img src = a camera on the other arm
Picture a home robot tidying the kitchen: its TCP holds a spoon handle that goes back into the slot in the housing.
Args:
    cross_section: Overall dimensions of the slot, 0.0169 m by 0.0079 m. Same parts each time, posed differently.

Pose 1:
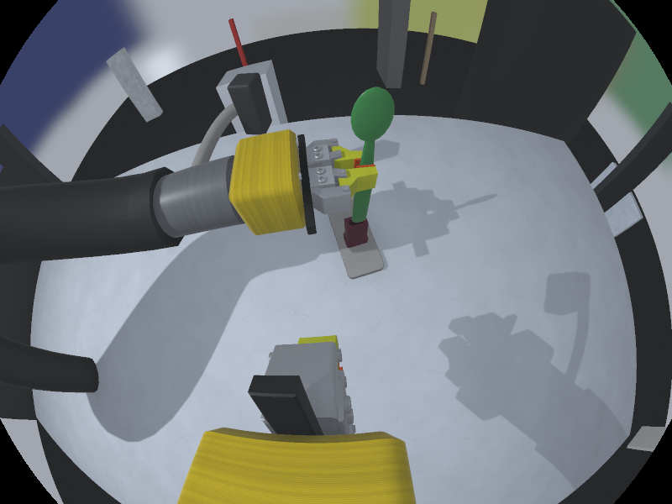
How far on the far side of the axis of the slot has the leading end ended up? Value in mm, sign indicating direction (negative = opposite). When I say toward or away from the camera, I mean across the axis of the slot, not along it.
+0.8
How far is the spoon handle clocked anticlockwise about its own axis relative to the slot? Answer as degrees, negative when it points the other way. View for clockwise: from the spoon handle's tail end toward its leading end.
-4
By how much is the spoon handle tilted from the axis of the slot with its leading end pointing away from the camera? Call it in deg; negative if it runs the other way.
-1
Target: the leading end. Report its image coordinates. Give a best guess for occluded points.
(358, 220)

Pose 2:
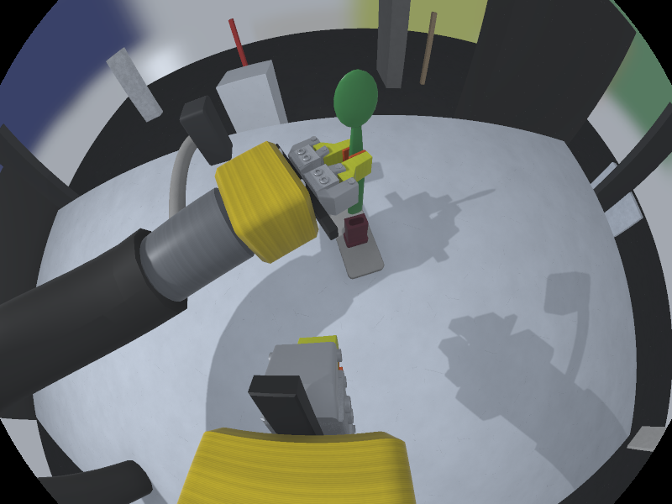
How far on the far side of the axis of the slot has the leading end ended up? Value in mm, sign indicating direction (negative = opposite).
+4.9
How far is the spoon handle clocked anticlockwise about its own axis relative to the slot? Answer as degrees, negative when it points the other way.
+2
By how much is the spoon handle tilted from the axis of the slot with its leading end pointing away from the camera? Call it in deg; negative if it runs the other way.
0
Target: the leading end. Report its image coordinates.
(355, 212)

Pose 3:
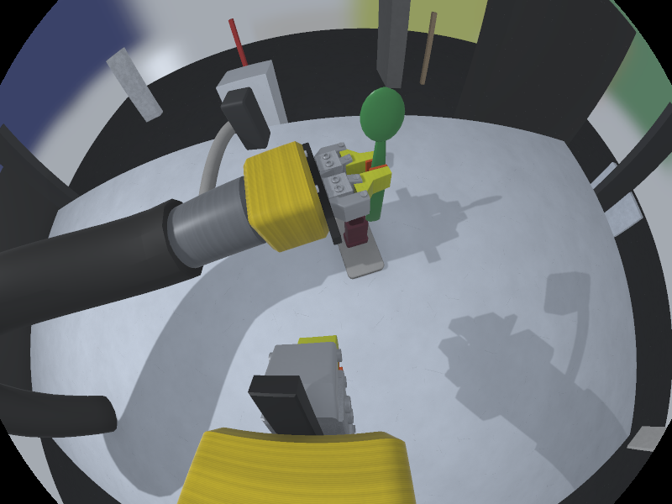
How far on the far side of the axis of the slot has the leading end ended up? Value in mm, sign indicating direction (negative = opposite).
+3.0
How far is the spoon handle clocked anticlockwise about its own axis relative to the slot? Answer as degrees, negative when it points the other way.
-10
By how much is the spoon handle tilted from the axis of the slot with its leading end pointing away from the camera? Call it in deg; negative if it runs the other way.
0
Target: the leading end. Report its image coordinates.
(372, 219)

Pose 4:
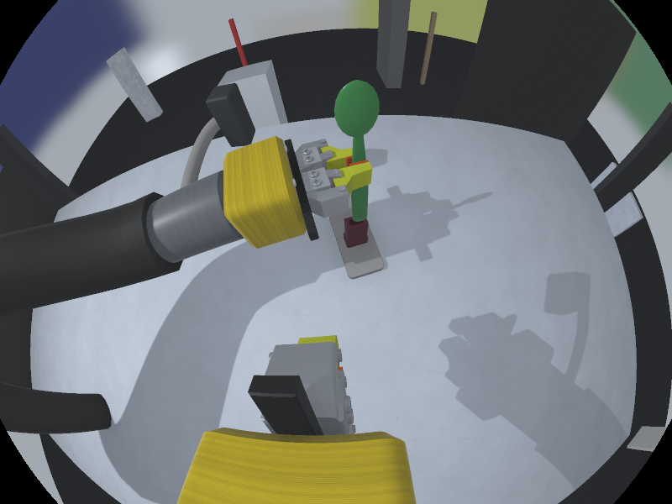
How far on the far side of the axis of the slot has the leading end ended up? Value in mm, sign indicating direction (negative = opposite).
-0.2
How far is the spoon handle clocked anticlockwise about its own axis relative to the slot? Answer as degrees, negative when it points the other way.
-3
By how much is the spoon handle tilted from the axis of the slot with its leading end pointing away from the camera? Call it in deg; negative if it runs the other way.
-1
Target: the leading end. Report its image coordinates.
(359, 219)

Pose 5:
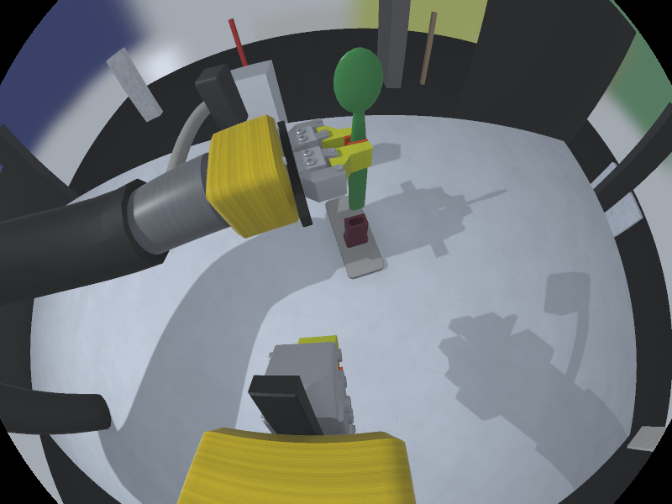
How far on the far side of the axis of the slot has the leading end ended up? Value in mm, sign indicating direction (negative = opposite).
0.0
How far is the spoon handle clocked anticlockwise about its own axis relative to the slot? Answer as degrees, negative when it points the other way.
0
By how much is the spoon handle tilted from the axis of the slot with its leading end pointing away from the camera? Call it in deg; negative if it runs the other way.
0
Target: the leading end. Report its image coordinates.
(356, 208)

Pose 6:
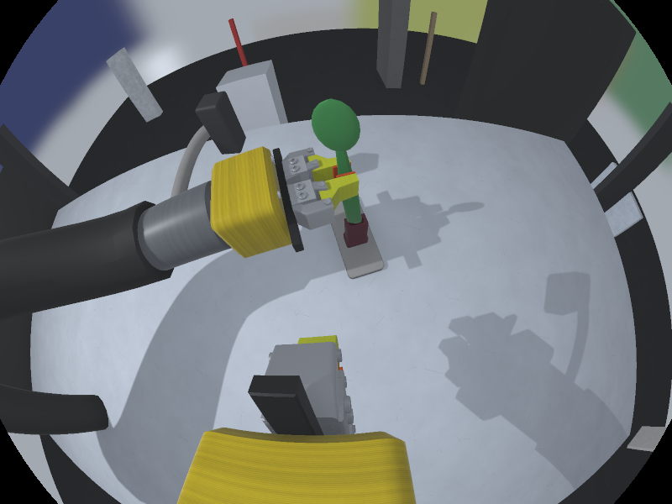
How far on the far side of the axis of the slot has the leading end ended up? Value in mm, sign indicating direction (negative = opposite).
-0.8
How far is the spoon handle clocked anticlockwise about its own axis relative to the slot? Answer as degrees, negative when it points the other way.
-23
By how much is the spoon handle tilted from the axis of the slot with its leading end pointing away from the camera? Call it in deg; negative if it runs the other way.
+4
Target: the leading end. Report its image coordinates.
(354, 221)

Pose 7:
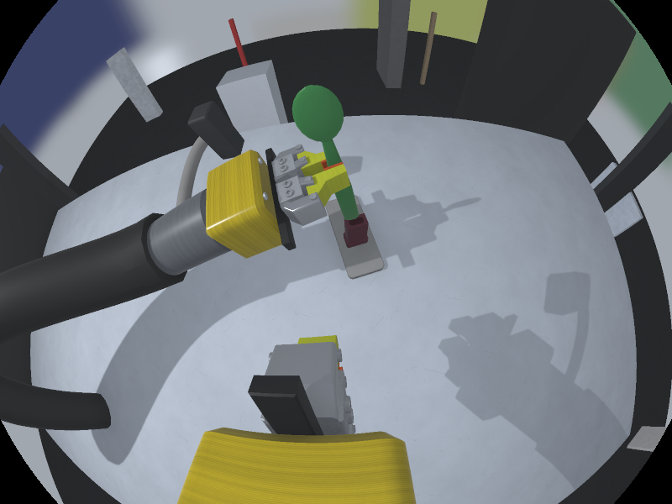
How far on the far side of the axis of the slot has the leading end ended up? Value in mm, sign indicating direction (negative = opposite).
-1.4
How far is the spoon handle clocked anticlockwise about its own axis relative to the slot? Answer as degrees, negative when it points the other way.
-7
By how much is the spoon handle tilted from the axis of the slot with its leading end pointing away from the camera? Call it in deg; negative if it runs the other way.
+3
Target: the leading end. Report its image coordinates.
(351, 217)

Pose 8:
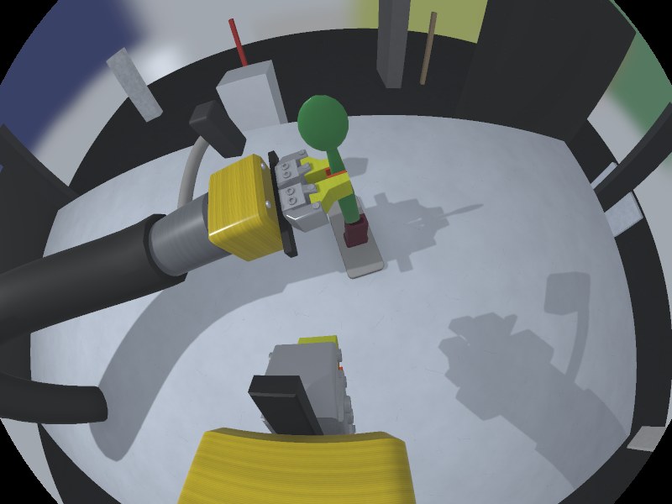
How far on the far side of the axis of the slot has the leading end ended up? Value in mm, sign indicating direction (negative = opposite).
-3.5
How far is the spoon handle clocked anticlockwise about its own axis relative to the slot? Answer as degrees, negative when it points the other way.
-2
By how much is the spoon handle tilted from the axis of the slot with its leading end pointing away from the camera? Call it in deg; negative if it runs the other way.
+5
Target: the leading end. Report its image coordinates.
(353, 220)
